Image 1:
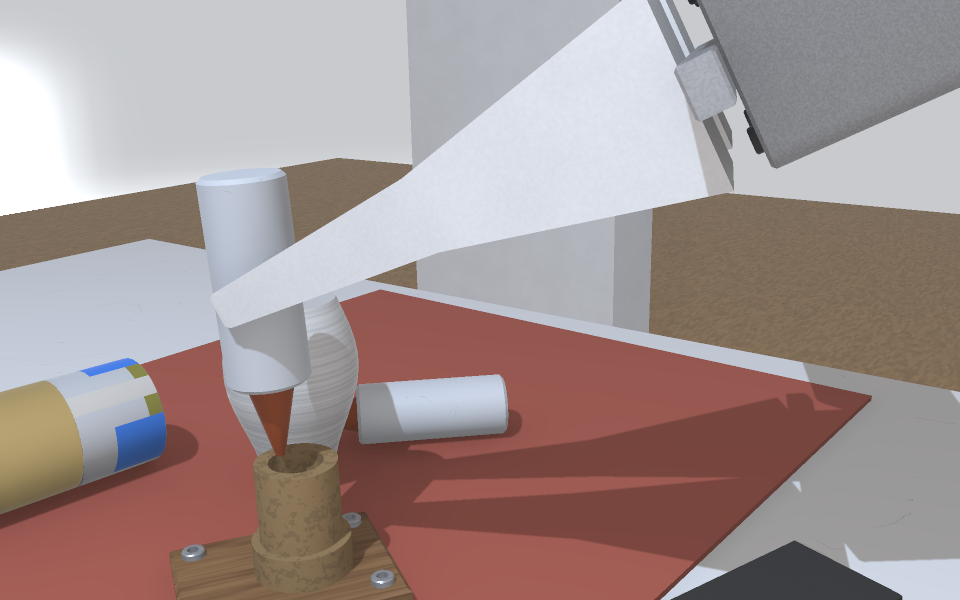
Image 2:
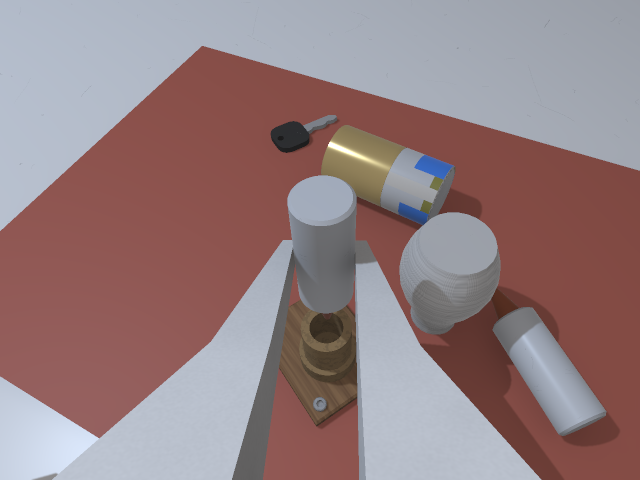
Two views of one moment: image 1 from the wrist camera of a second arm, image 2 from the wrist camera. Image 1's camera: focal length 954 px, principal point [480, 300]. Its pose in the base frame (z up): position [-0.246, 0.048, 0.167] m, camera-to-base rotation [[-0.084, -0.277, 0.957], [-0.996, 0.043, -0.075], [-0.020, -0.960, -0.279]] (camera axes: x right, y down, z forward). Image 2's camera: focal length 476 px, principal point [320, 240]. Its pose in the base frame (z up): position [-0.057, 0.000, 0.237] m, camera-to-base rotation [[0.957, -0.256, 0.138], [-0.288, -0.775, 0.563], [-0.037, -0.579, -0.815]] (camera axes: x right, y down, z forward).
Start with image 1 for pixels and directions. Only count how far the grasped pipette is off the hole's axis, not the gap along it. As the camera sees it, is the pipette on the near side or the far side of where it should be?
the far side
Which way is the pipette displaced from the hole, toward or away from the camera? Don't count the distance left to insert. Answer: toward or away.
away
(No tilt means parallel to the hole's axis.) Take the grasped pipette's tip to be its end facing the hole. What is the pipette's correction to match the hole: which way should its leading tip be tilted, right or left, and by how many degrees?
Left, 3 degrees
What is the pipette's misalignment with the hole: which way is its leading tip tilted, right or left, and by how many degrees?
Right, 3 degrees
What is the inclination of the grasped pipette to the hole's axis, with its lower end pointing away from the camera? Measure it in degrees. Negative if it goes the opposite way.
-1
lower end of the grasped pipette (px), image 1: [280, 454]
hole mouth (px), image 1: [295, 460]
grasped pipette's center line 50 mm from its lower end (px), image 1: [251, 247]
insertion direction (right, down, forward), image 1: [0.02, 0.96, 0.28]
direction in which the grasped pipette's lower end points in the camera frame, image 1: [0.08, 0.96, 0.27]
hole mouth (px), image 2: [326, 327]
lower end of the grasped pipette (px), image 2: [327, 316]
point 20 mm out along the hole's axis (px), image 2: [324, 302]
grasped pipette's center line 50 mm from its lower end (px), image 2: [323, 234]
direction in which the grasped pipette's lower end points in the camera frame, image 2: [0.04, 0.62, 0.78]
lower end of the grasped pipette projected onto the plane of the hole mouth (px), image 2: [327, 318]
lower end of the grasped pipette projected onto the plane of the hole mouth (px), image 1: [281, 458]
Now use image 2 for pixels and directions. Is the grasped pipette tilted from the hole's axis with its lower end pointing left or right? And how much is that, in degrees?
0°
